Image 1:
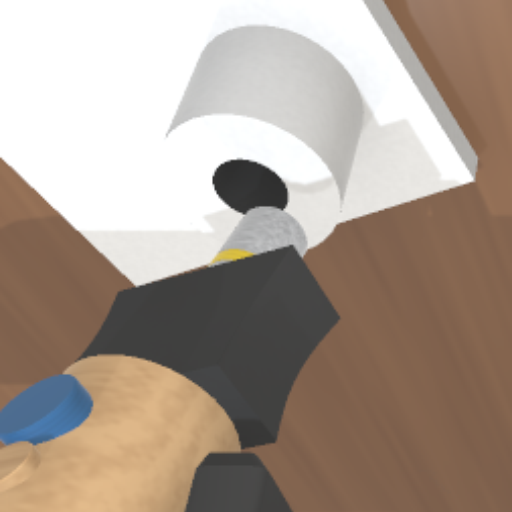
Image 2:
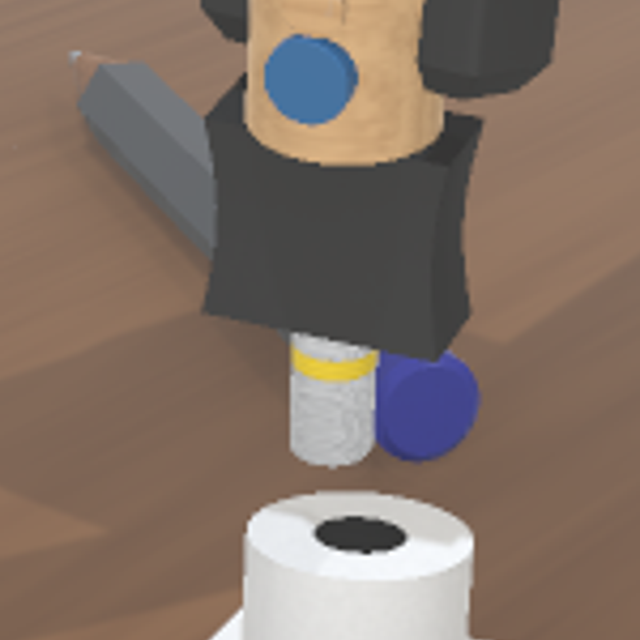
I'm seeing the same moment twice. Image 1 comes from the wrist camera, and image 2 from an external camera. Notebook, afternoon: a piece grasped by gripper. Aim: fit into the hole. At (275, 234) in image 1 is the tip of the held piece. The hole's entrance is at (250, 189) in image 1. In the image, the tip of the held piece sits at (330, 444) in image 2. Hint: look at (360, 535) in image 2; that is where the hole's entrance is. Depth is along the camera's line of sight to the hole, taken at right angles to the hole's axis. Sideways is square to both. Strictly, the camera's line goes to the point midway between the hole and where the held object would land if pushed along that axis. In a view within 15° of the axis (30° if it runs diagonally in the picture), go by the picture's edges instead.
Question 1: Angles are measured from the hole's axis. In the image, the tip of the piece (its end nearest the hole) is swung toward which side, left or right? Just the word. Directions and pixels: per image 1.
right
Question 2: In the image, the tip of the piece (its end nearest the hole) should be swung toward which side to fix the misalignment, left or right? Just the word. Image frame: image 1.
left
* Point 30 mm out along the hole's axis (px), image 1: (166, 440)
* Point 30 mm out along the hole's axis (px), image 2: (387, 133)
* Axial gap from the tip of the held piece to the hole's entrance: 6.0 mm
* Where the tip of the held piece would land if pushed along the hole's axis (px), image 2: (326, 520)
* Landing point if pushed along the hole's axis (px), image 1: (288, 191)
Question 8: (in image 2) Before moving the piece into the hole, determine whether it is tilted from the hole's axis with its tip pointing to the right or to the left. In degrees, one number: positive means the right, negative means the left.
1
